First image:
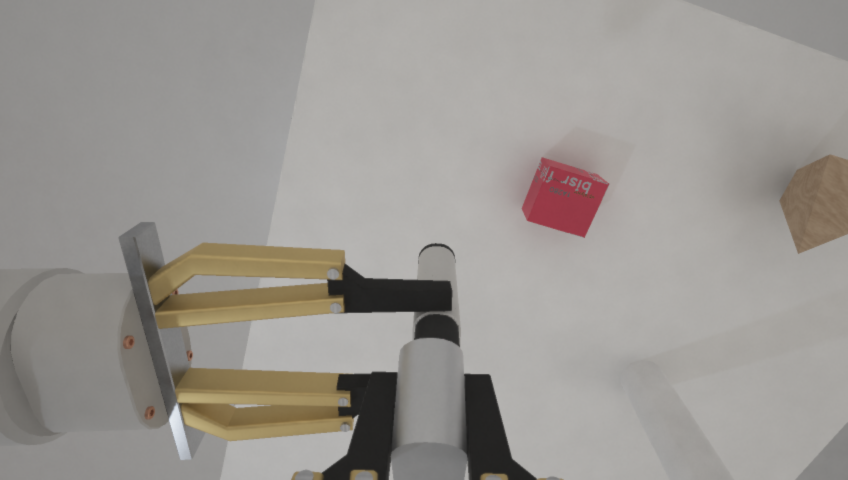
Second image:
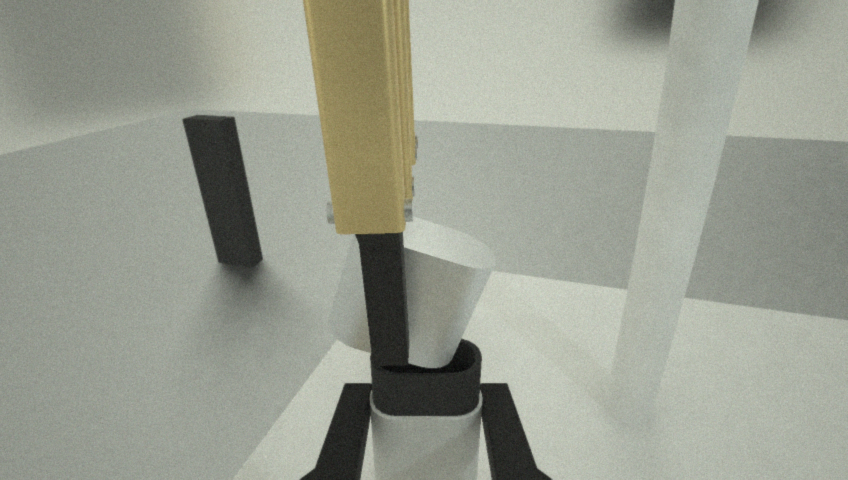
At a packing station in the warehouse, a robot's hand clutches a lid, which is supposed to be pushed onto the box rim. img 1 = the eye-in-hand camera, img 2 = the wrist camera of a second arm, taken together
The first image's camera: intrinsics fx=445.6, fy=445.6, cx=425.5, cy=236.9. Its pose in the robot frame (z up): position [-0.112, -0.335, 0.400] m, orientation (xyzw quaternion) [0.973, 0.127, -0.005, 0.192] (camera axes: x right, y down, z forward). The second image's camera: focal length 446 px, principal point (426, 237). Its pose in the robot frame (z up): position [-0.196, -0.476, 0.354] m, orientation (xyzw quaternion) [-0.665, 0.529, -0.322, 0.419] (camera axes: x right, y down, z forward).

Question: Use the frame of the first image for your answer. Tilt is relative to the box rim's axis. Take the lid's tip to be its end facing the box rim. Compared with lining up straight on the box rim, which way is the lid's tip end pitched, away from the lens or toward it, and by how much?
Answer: Toward the lens, 19°
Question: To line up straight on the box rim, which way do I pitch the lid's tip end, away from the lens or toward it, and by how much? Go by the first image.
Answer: Away from the lens, 19°
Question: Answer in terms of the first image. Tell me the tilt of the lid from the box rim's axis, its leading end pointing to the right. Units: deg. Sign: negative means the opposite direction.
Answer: 0
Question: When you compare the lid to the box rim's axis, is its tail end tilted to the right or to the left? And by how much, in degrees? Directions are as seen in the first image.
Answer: 0 degrees
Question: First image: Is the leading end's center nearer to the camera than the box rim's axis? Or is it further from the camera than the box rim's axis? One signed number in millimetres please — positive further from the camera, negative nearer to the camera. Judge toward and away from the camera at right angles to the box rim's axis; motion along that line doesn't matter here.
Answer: -10.6
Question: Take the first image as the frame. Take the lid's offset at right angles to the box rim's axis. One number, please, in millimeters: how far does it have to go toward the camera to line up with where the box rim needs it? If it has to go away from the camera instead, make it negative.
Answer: -10.6 mm
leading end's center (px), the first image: (431, 369)
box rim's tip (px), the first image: (436, 375)
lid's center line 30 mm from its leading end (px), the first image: (429, 454)
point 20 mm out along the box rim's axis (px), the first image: (436, 413)
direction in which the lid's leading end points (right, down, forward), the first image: [0.03, -0.66, 0.75]
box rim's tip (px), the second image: (426, 355)
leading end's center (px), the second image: (391, 334)
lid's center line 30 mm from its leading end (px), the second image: (423, 251)
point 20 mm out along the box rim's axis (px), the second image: (426, 302)
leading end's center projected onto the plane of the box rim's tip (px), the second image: (392, 359)
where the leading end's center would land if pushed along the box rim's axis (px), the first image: (431, 353)
